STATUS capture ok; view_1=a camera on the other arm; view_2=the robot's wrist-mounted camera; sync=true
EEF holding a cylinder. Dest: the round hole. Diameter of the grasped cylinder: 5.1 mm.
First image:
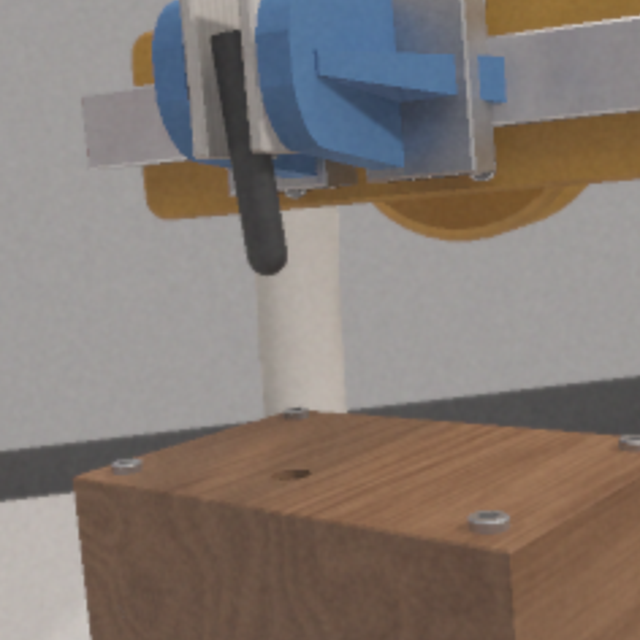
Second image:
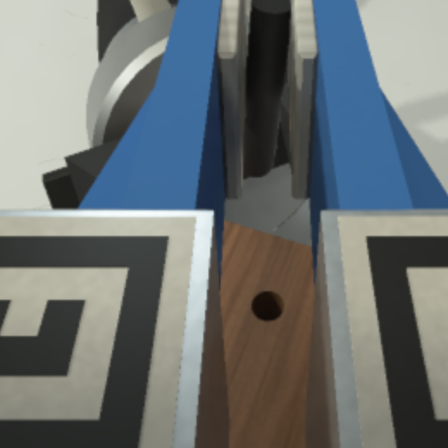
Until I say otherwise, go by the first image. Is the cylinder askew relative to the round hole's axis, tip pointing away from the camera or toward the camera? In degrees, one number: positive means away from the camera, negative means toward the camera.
-1.5
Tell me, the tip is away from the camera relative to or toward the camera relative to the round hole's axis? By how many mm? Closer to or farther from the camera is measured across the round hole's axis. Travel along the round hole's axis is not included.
Toward, 5.4 mm
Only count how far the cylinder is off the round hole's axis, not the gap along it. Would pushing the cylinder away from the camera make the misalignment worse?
No
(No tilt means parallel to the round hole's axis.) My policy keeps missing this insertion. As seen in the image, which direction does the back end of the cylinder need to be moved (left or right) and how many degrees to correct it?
Right, 4.3 degrees
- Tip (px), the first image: (270, 275)
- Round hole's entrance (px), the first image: (291, 474)
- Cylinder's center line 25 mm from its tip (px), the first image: (237, 74)
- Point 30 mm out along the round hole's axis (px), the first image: (270, 248)
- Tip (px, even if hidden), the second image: (255, 171)
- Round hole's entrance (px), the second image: (267, 305)
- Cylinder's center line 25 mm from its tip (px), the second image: (269, 33)
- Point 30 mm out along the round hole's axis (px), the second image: (267, 184)
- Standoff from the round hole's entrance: 26.8 mm
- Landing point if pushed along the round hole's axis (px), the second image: (257, 278)
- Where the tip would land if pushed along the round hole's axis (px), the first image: (289, 485)
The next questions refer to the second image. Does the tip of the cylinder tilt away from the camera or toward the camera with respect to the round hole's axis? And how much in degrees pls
Toward, 0.2 degrees
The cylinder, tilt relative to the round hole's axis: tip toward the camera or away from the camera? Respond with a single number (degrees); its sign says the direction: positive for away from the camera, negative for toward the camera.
-0.2
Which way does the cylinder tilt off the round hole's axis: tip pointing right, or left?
Left
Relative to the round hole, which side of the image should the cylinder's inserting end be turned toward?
Right
